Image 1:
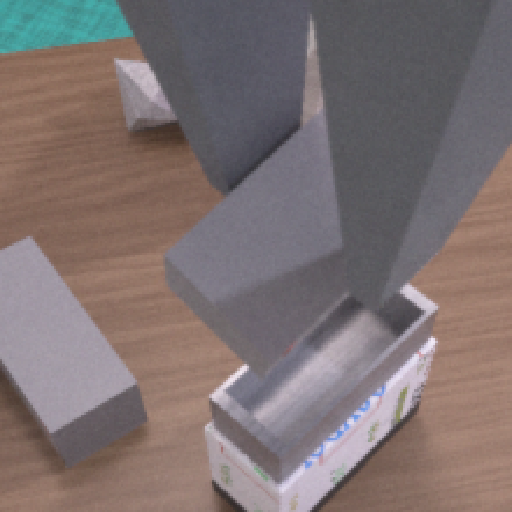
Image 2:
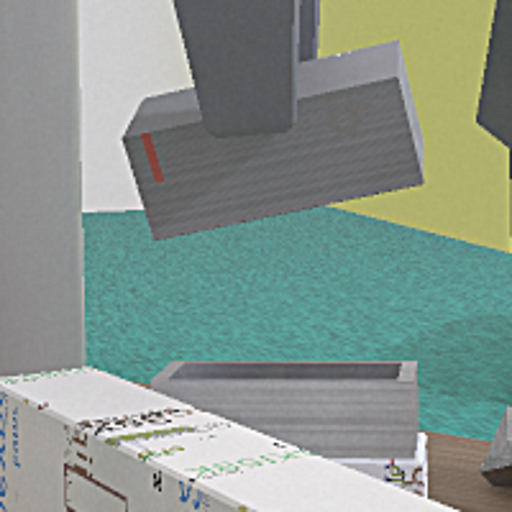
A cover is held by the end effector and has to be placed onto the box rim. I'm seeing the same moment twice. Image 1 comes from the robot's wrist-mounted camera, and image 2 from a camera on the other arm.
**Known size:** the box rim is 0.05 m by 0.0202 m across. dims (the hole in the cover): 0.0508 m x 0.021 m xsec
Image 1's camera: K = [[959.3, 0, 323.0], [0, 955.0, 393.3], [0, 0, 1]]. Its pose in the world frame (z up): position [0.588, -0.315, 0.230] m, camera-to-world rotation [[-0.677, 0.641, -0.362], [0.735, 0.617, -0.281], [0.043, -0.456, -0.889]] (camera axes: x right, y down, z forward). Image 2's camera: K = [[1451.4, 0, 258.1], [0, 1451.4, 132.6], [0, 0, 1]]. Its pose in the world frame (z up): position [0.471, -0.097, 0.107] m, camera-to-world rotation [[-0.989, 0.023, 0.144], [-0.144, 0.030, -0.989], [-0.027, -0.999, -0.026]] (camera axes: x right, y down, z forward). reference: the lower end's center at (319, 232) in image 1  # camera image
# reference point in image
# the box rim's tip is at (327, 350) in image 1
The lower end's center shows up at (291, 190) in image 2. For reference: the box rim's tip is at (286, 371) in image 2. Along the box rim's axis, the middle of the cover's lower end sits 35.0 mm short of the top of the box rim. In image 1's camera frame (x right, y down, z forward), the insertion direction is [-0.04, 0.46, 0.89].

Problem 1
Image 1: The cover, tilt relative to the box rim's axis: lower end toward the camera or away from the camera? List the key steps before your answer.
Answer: Lower end at (319, 232)
20 mm back along its center line: (336, 199)
If it were straight, that would be at (323, 158)
The difference has a component of 33.4 px toward the camera
At about 4.83 px/mm, that's 33.4 / 4.83 = 6.9 mm
Its top leans asin(6.9 / 20) = 20° that way, so its lower end points away from the camera
Final answer: away

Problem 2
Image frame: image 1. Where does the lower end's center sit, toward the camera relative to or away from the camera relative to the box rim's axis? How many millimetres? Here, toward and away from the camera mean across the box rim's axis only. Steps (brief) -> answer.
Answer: Image 1: lower end at (319, 232), box rim at (327, 350)
Image 2: lower end at (291, 190), box rim at (286, 371)
Let g be the gap along the axis, d the offset away from image 1's camera, and s the offset to the right in image 1
s ≈ -3.4 mm
In image 1 it looks 21.2 mm out along the axis: 0.5 g + 0.87 d + 0.01 s = 21.2
In image 2 it looks 35.3 mm out along the axis: 0.98 g + 0.1 d - 0.16 s = 35.3
Solving: g = 35.0 mm, d = 4.3 mm
Final answer: 4.3 mm away

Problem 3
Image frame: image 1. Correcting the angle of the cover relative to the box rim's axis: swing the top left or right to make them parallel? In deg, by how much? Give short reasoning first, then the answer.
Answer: Lower end at (319, 232)
20 mm back along its center line: (336, 199)
If it were straight, that would be at (323, 158)
The difference has a component of 15.4 px right
At about 6.17 px/mm, that's 15.4 / 6.17 = 2.5 mm
Its top leans asin(2.5 / 20) = 7° that way, so its lower end points left
Final answer: 7° left

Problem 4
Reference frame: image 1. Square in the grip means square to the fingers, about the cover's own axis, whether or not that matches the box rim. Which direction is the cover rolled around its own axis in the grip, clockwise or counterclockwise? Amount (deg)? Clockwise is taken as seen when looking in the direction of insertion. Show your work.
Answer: Across its lower end, its midline runs from (272, 186) to (365, 279)
Square in the fingers, that would run from (271, 187) to (366, 277)
So it's rolled about 2° clockwise
Final answer: 2° clockwise
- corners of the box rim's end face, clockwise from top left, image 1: (208, 396), (369, 253), (438, 307), (280, 458)
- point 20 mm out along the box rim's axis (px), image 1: (332, 299)
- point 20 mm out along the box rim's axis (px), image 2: (284, 269)
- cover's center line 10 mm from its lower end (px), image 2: (279, 144)
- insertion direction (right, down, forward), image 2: [0.03, 1.00, 0.03]
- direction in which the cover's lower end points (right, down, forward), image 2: [0.26, 0.92, 0.31]
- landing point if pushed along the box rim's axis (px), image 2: (296, 365)
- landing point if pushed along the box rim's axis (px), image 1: (312, 331)

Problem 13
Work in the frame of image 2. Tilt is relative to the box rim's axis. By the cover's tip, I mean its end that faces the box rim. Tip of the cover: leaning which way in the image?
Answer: Right
